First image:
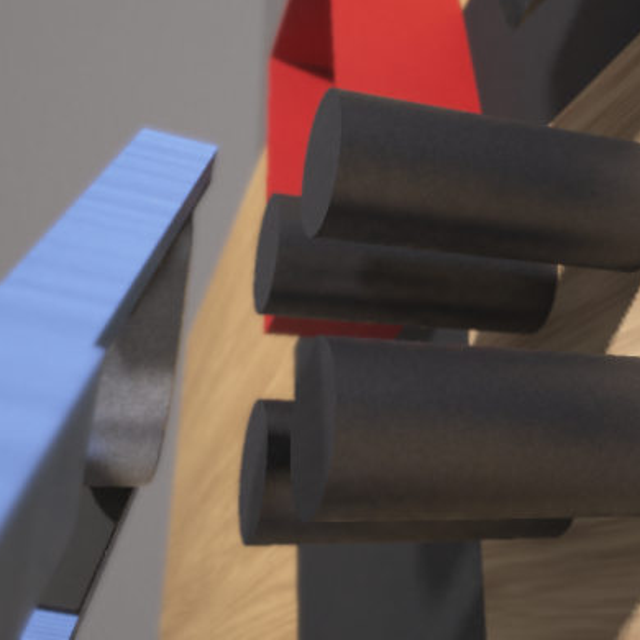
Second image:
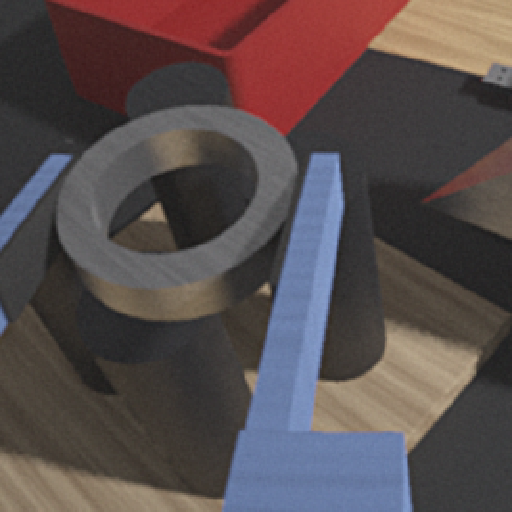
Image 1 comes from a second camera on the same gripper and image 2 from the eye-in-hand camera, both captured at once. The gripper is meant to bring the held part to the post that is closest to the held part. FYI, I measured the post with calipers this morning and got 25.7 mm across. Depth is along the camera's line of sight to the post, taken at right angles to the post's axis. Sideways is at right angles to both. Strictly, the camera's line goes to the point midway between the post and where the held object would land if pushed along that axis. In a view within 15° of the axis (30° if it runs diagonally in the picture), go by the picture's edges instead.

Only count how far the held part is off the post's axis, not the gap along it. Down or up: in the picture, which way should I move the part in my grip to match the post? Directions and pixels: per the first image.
down
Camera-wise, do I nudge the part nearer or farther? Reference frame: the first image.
farther
